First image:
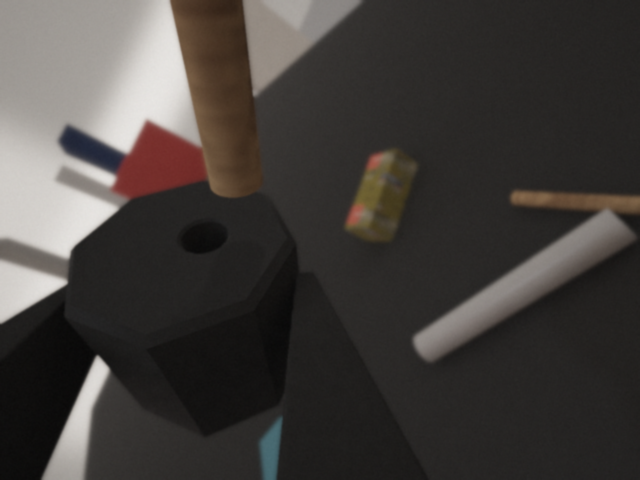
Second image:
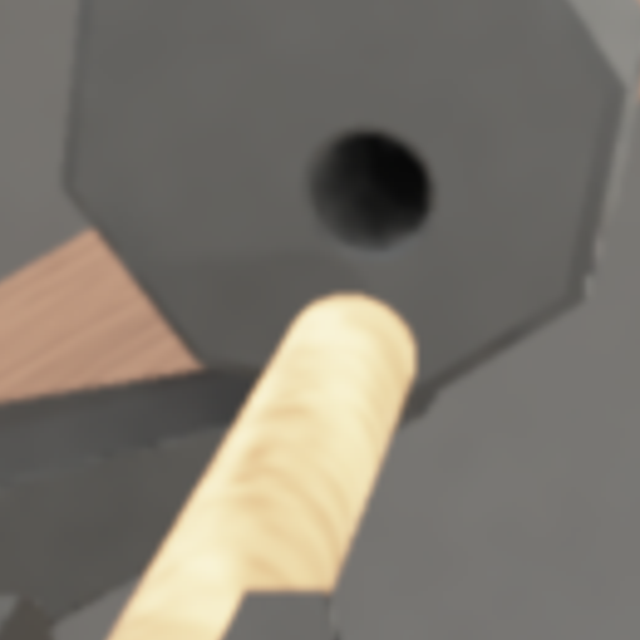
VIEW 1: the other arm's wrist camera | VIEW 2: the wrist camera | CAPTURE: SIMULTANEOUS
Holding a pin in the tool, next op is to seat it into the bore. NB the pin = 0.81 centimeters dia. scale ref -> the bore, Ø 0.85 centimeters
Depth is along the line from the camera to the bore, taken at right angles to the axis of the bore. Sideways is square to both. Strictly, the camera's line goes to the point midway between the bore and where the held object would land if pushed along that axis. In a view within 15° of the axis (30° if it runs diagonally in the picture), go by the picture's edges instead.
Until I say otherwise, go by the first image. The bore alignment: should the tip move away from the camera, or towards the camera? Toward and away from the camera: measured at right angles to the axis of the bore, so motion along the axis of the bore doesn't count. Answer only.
away
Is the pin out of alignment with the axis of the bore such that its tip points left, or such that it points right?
left
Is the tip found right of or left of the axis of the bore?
right
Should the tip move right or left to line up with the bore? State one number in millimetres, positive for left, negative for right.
7.4
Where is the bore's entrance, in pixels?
(204, 235)
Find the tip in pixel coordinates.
(236, 182)
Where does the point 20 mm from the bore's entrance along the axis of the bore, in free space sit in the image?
(169, 131)
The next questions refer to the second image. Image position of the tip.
(351, 356)
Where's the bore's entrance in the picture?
(369, 194)
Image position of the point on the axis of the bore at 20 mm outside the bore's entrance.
(302, 268)
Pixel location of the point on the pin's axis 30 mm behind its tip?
(256, 553)
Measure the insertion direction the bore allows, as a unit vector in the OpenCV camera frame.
[0.01, -0.35, 0.94]
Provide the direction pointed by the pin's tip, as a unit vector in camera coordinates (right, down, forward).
[-0.03, -0.37, 0.93]
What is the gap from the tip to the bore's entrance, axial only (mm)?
11.5 mm
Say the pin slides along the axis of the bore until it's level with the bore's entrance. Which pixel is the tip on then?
(385, 307)
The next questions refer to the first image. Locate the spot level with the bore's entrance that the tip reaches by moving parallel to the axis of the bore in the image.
(249, 236)
